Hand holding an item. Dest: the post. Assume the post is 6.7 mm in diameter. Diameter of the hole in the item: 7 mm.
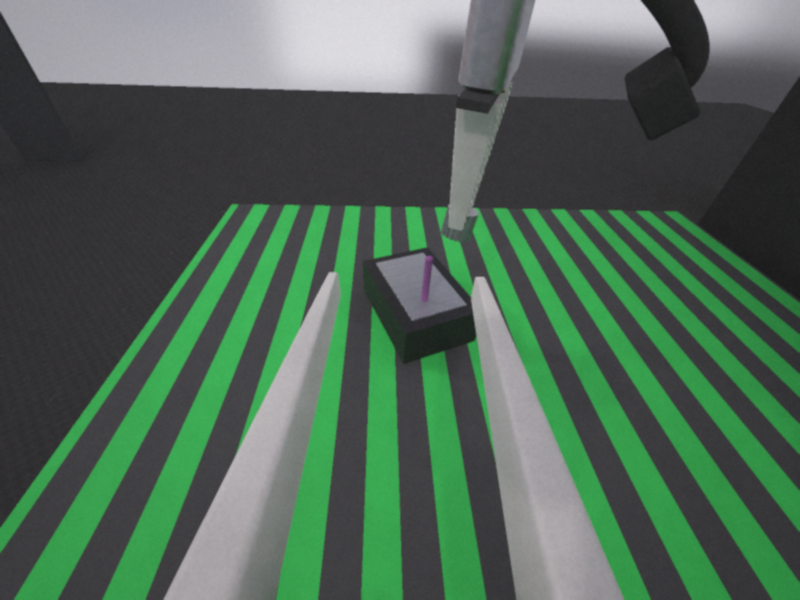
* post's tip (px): (429, 257)
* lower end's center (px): (455, 234)
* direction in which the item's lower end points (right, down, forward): [-0.18, 0.79, 0.59]
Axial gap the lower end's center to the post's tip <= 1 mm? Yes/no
no
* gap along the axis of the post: 8.8 mm
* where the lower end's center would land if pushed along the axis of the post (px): (454, 243)
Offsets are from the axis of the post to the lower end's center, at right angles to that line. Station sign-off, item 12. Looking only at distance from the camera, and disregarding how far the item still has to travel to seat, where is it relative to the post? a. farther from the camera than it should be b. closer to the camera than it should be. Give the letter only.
a
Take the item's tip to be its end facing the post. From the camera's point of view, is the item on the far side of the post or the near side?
The far side
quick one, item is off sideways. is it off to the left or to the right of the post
to the right
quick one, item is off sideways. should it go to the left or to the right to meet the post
to the left
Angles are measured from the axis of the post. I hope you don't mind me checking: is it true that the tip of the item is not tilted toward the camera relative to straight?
No
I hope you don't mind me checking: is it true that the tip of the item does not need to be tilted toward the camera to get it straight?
Yes
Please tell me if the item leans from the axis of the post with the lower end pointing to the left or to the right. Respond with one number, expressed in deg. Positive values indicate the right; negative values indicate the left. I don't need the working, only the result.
-8
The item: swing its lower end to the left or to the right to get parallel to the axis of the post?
right
